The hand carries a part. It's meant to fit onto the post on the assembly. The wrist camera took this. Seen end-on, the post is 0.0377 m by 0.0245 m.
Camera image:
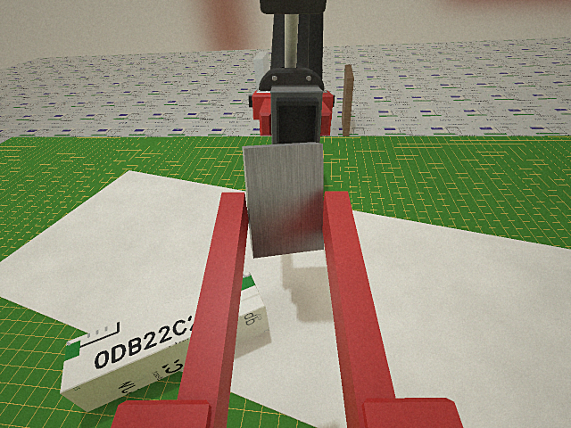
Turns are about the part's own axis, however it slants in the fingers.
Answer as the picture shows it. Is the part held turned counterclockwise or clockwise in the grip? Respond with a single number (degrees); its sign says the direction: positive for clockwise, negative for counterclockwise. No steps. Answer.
-2.2
